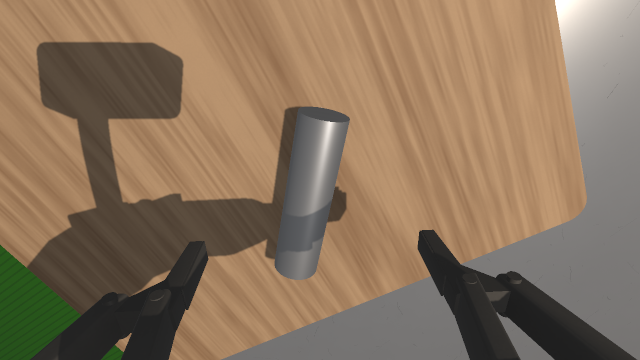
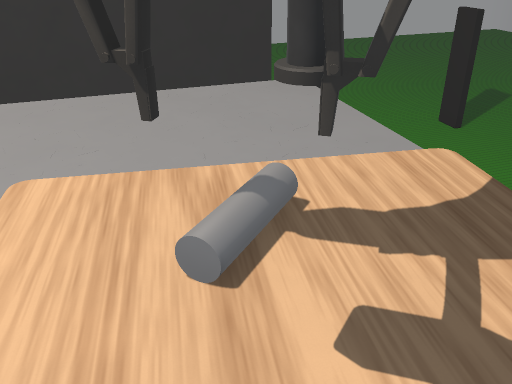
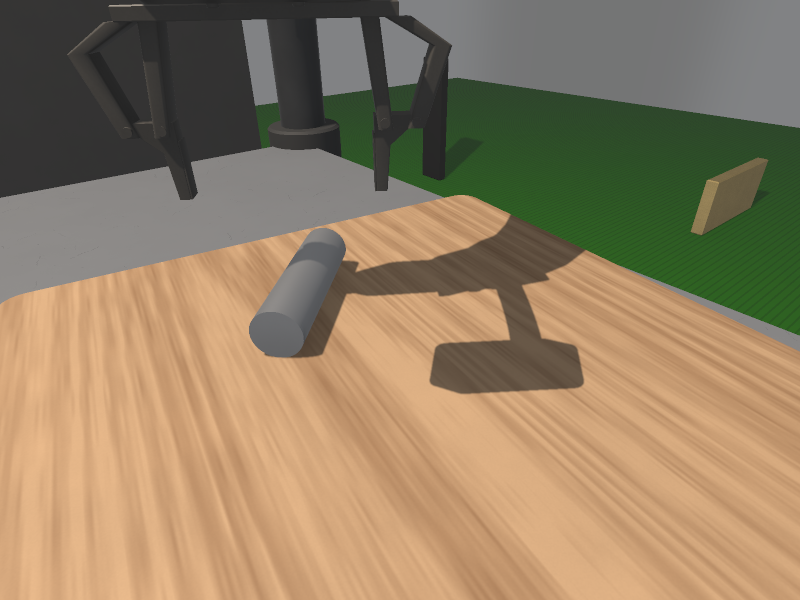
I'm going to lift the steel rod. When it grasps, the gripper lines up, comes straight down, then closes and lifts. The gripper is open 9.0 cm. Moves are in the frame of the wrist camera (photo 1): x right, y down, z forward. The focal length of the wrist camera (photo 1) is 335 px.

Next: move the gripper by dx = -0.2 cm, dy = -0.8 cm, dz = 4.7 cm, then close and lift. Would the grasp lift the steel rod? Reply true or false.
false

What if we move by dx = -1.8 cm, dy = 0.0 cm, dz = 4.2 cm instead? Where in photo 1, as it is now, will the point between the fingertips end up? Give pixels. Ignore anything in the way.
(282, 230)

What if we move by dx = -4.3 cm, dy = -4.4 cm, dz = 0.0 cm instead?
(212, 140)

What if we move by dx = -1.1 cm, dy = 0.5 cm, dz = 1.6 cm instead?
(291, 249)

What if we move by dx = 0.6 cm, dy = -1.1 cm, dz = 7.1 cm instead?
(325, 205)

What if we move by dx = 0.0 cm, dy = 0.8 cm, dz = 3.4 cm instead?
(314, 248)

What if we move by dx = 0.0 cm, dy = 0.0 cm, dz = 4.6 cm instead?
(315, 228)

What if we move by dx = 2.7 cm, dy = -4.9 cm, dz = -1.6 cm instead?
(384, 122)
